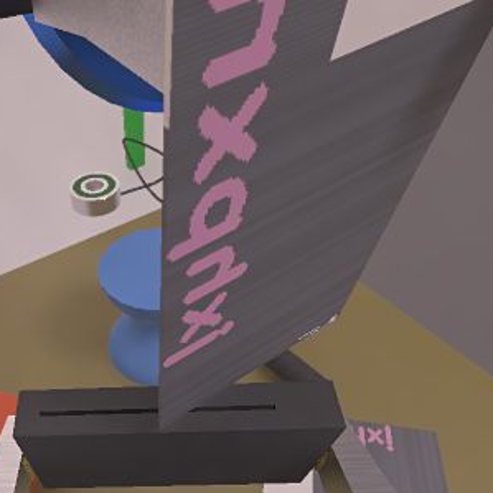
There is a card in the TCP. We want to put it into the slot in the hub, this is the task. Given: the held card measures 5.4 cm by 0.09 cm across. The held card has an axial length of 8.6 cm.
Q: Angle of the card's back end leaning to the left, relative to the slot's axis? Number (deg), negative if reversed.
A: 0
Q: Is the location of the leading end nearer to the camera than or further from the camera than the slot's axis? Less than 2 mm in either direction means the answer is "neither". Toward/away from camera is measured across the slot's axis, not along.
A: further
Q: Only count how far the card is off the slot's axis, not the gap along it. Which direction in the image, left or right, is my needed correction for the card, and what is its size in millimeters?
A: Left, 20.1 mm
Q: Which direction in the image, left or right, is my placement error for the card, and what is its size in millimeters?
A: Right, 20.1 mm
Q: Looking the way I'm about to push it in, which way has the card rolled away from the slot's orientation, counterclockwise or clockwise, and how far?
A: Counterclockwise, 33°.
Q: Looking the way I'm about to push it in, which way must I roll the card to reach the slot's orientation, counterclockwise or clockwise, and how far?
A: Clockwise, 33°.
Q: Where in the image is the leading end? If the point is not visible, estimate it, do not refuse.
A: (253, 368)
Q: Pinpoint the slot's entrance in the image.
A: (155, 410)
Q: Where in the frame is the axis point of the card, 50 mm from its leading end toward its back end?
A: (326, 155)
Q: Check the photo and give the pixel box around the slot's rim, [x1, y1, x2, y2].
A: [43, 404, 271, 416]
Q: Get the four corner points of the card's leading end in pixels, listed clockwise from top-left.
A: (162, 423), (331, 318), (334, 320), (165, 426)
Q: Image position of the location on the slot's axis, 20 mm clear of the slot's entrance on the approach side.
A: (156, 359)
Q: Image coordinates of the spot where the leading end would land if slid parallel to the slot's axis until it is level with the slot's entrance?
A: (250, 376)
